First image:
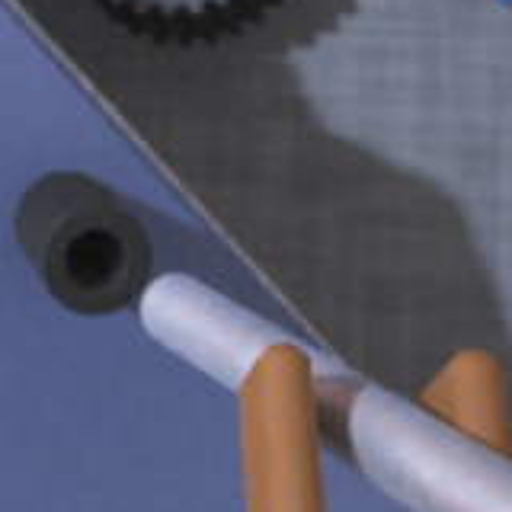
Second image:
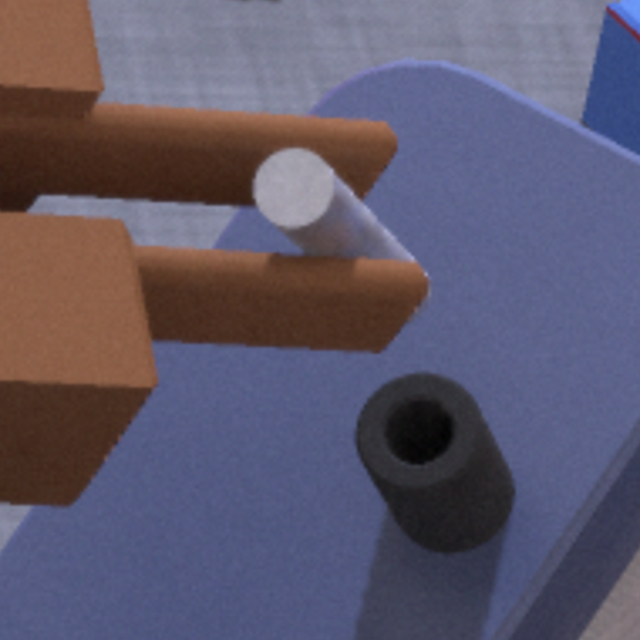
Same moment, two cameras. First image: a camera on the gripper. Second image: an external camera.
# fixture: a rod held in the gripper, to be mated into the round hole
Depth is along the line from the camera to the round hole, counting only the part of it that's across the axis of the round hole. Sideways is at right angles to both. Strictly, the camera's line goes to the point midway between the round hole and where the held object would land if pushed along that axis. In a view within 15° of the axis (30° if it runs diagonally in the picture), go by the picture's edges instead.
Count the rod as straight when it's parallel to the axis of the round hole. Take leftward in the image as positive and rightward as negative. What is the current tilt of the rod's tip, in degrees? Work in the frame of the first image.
13°
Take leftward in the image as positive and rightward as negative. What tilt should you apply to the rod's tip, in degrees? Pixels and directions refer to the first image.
-13°
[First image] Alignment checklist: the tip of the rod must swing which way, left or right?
right
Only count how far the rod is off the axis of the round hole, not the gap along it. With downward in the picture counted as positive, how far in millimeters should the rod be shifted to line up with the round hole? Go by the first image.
+3.7 mm
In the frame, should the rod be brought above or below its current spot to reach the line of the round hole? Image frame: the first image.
Below
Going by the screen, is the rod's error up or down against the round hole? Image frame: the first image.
The error is up on the screen.
